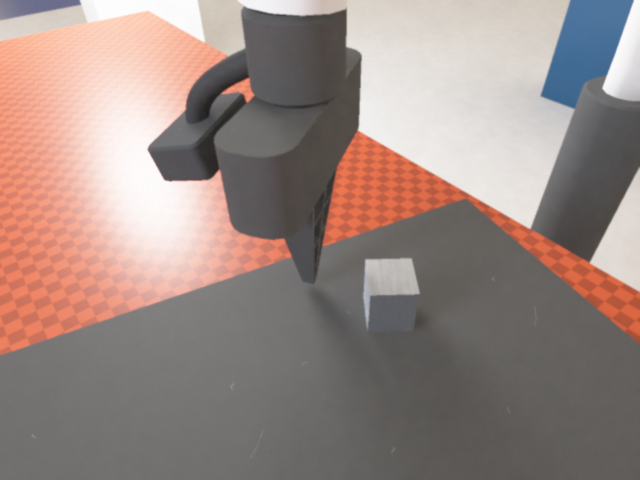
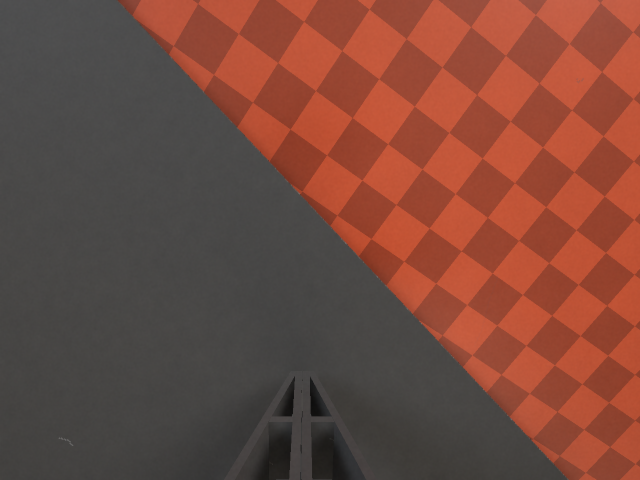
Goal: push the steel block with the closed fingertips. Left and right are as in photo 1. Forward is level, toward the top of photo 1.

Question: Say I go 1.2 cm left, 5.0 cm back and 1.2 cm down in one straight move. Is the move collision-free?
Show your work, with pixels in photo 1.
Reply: Path of the gripper's tip: [309, 280] to [290, 348]
Height above the table: 0.5 cm to -0.7 cm
After 2.2 cm, a finger hits the table at [296, 303].
Answer: No
